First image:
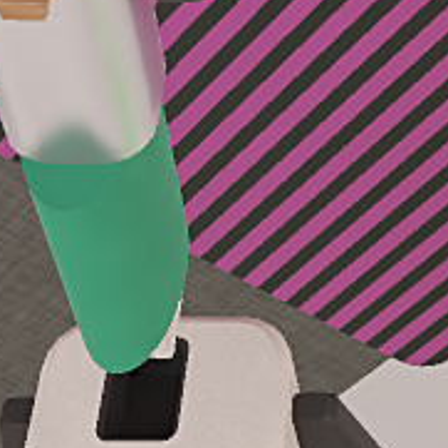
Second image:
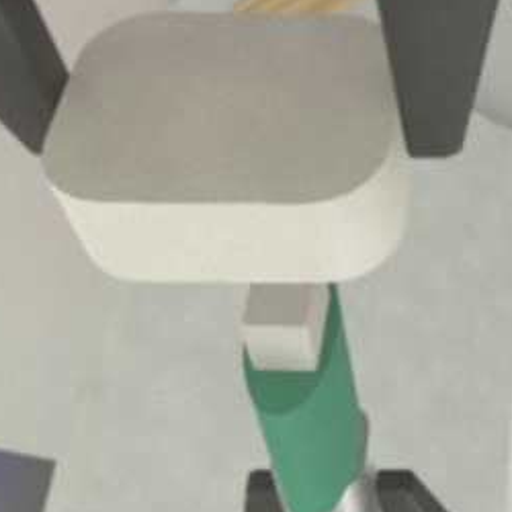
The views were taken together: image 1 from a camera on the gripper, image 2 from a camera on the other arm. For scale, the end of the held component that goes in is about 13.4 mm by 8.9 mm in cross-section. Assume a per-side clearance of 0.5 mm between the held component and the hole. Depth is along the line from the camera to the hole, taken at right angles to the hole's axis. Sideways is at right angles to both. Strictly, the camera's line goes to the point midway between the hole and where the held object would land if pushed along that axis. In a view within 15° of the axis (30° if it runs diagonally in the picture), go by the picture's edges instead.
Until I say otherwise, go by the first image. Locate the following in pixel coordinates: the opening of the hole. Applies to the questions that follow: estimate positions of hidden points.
[143, 387]

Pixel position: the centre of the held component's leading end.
[146, 312]

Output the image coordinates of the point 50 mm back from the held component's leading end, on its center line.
[82, 79]

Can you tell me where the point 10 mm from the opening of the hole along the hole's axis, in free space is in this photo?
[129, 355]

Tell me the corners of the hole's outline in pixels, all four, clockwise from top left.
[116, 341], [185, 341], [171, 435], [99, 436]

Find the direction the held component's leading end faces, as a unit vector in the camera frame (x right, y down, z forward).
[-0.07, 0.63, 0.77]

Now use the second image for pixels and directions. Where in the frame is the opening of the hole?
[283, 180]

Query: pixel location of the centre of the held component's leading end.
[281, 286]

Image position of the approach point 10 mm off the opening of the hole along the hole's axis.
[298, 229]

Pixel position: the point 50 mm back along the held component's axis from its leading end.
[323, 453]

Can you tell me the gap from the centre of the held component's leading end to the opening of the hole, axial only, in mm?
22.5 mm

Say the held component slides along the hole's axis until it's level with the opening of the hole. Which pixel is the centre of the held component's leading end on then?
[244, 181]

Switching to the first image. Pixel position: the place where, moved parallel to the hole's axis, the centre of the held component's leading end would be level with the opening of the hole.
[175, 388]

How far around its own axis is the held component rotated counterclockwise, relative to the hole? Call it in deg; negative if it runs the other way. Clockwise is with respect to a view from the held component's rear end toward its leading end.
0

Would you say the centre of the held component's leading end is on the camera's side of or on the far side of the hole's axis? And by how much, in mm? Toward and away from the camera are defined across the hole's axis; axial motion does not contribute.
camera's side, 2.3 mm

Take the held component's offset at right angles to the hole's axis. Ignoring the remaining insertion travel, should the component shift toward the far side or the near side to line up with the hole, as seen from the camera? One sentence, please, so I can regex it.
It should shift toward the far side.

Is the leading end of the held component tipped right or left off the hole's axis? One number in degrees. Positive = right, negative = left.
-3

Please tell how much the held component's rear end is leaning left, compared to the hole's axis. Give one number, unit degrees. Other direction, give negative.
-3

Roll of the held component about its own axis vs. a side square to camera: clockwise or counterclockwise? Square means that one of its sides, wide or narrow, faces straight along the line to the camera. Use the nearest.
clockwise

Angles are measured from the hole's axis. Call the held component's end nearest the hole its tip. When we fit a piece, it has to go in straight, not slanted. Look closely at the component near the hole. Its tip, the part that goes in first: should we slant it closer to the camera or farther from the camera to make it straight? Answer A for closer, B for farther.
A

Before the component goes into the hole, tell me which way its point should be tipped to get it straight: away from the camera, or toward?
Toward

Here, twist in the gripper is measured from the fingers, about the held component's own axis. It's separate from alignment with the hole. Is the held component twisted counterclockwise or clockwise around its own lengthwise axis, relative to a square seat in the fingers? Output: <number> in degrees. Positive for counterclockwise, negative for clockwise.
0
